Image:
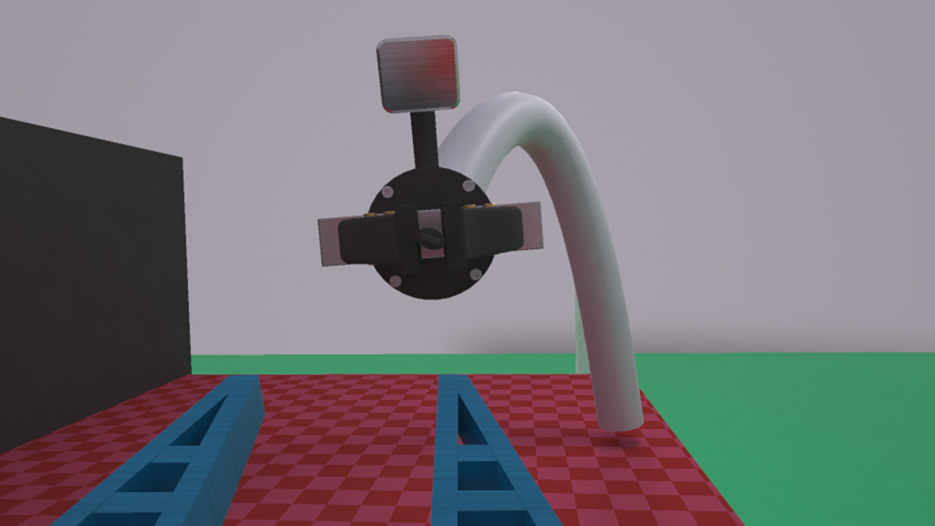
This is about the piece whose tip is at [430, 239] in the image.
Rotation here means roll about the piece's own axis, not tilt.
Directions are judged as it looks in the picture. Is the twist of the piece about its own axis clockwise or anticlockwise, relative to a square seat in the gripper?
clockwise
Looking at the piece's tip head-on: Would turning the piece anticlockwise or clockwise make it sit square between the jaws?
anticlockwise
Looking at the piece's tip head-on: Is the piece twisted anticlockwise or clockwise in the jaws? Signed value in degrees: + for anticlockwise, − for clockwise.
-25
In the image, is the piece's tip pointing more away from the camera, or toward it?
toward
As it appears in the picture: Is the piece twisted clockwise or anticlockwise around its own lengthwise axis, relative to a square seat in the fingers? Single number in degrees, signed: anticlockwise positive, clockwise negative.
-25
